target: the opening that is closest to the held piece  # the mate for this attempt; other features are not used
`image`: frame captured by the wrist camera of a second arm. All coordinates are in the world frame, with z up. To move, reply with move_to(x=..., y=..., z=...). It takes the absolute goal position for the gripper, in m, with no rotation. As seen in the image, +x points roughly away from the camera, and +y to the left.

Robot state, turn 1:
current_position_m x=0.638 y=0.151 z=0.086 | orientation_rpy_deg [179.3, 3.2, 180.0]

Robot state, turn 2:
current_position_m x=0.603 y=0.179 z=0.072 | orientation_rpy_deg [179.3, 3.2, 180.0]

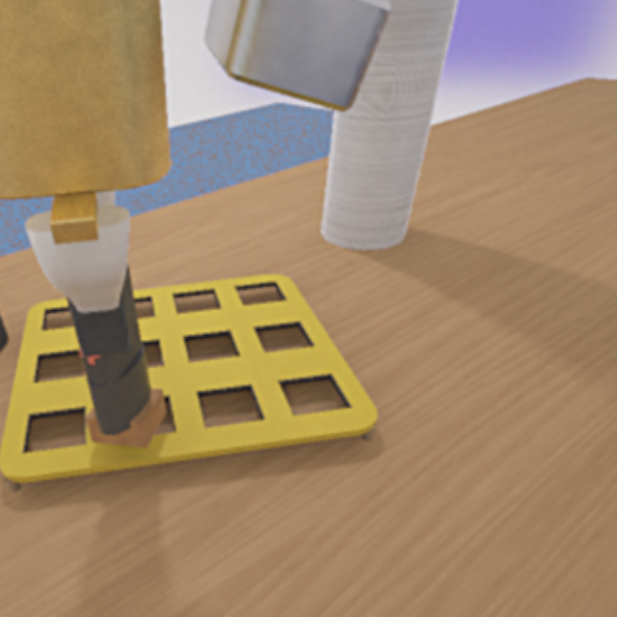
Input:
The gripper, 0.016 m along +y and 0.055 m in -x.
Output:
move_to(x=0.548, y=0.195, z=0.072)
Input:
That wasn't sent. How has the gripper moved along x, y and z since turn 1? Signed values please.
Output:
x=-0.035 y=0.028 z=-0.014
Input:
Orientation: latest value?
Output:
[179.3, 3.2, 180.0]
